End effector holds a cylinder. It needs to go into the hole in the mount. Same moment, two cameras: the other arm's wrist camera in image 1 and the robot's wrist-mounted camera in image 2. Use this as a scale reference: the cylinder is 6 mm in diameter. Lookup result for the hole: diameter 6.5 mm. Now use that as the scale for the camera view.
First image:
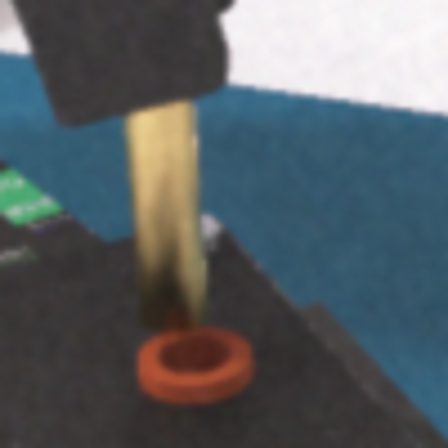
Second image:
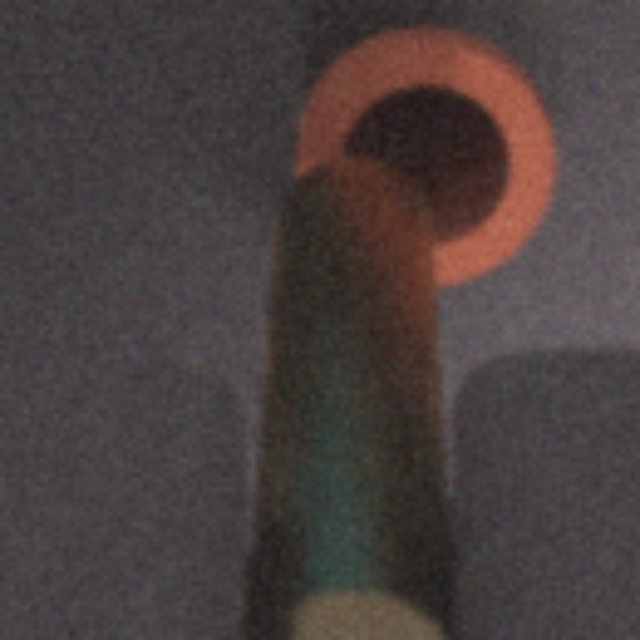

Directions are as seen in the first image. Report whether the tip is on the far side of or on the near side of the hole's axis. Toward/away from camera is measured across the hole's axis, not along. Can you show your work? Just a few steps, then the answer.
The first image: tip at (174, 317), hole at (194, 355)
The second image: tip at (354, 231), hole at (425, 165)
Let g be the gap along the axis, d the offset away from the first image's camera, and s the offset to the right in the first image
s ≈ -1.5 mm
In the first image it looks 3.4 mm out along the axis: 0.86 g + 0.51 d = 3.4
In the second image it looks -2.8 mm across the axis (right is positive): -1.0 d - 0.05 s = -2.8
Solving: g = 2.2 mm, d = 2.9 mm
Answer: Far side
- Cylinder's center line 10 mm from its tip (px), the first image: (166, 215)
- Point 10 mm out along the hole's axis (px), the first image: (187, 252)
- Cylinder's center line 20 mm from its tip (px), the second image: (351, 464)
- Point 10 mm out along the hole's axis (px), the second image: (430, 264)
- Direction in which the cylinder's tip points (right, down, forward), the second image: [-0.05, -0.28, 0.96]
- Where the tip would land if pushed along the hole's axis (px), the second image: (354, 210)
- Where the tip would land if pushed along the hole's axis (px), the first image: (176, 339)
